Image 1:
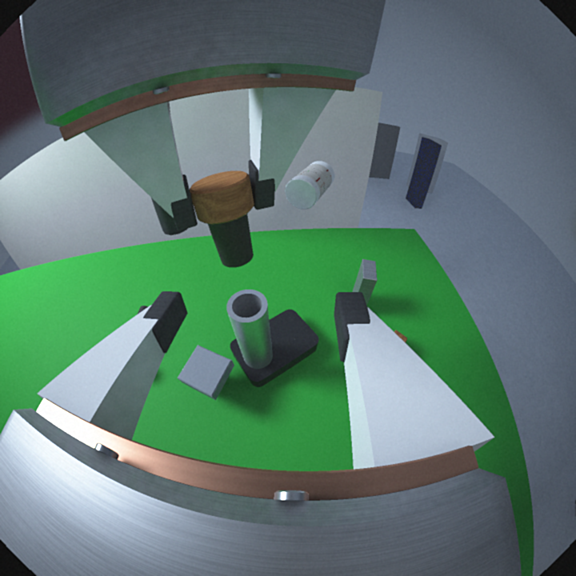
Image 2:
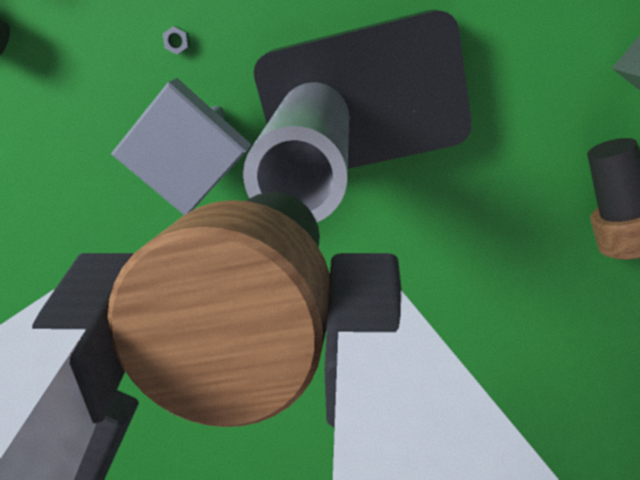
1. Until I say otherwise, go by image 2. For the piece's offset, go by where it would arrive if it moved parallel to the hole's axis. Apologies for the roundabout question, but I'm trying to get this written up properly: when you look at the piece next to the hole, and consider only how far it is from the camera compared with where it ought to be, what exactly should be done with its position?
Move it farther from the camera
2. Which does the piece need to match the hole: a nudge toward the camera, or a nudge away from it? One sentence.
It needs a nudge away from the camera.
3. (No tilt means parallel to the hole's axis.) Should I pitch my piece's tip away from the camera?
No.
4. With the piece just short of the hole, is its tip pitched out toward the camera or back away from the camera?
Back away from the camera
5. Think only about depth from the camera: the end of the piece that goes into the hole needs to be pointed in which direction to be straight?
Toward the camera
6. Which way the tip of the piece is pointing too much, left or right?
It points too much to the right.
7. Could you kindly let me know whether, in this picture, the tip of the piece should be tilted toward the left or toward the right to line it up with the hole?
The tip should be tilted toward the left.
